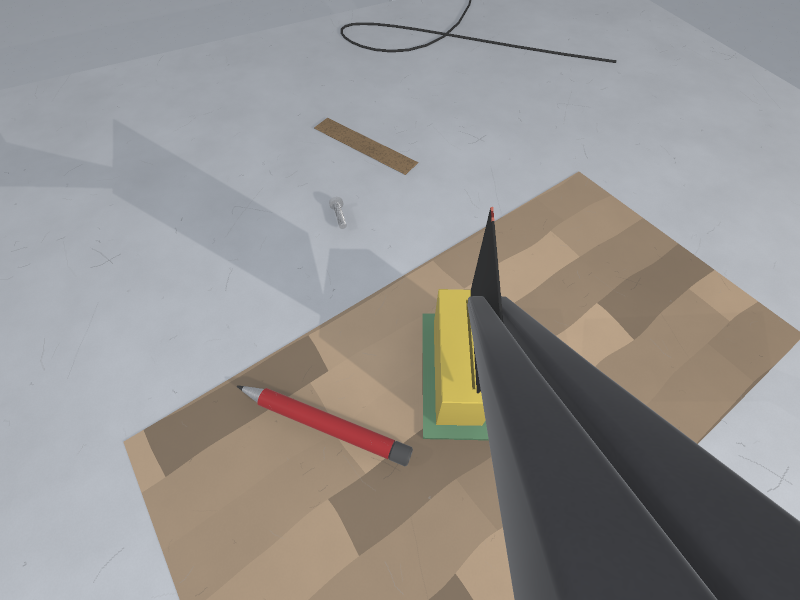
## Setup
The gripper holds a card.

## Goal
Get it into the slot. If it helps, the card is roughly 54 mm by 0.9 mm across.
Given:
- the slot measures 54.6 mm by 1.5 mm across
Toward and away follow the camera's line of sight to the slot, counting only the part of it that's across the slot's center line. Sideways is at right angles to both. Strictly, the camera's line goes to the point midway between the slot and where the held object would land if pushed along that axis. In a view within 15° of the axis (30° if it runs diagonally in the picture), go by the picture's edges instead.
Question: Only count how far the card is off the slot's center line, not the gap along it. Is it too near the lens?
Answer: Yes
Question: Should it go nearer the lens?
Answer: No
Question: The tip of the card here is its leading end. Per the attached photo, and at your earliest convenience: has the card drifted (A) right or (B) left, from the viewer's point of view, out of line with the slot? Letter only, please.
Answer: A
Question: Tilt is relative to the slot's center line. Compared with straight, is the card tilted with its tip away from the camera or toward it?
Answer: It's tilted with its tip away from the camera.
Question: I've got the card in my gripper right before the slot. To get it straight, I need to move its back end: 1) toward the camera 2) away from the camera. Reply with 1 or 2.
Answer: 2
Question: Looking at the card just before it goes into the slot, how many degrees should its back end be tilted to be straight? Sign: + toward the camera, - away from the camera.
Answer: -14.1°
